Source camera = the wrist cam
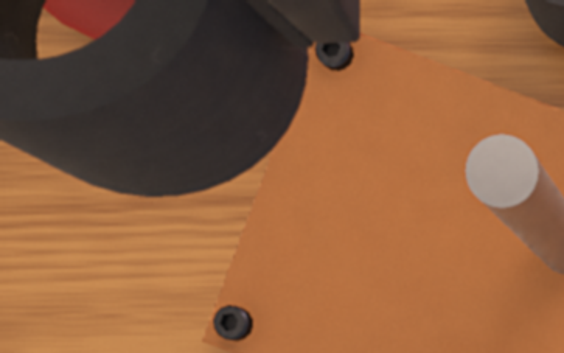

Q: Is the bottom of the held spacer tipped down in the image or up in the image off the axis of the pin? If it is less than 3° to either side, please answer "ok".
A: ok

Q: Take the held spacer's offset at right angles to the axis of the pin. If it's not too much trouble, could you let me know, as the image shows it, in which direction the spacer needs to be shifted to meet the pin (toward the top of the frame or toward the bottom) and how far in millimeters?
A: Toward the top of the frame, 2.8 mm

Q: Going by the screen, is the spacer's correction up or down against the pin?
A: The correction is up on the screen.

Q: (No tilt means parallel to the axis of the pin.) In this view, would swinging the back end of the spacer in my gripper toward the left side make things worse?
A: No

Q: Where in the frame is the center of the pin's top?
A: [501, 171]

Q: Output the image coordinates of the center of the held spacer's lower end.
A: [150, 49]

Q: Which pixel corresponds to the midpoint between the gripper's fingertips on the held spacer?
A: [132, 16]

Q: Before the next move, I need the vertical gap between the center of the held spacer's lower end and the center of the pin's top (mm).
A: 36.5

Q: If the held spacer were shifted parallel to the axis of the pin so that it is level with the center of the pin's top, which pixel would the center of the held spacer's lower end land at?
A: [357, 191]
